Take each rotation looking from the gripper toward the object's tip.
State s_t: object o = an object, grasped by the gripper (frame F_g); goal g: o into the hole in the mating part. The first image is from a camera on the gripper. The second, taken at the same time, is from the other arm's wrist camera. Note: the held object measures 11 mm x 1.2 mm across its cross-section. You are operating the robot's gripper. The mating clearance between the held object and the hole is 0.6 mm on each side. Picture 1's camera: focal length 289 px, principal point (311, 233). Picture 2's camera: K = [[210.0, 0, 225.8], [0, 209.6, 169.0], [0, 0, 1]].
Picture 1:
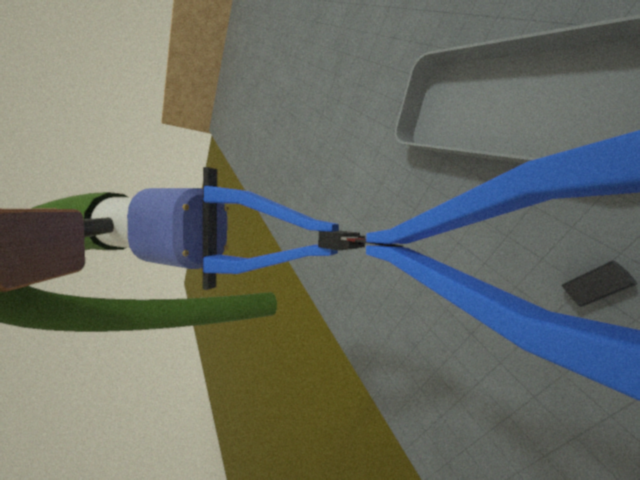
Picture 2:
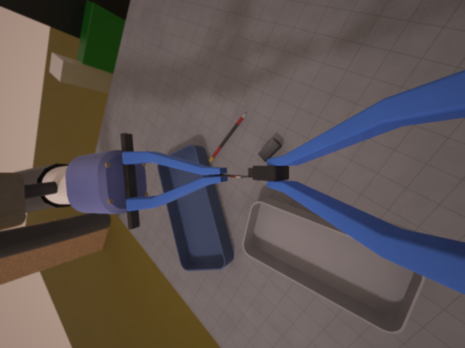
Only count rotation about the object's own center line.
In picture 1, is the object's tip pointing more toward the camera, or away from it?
away
